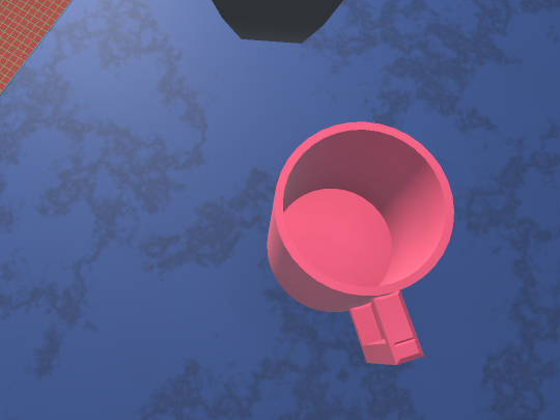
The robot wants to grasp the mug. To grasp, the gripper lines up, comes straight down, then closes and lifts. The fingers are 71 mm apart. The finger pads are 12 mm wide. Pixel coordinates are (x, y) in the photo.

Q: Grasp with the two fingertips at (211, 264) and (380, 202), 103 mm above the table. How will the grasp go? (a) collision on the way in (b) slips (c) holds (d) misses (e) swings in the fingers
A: d
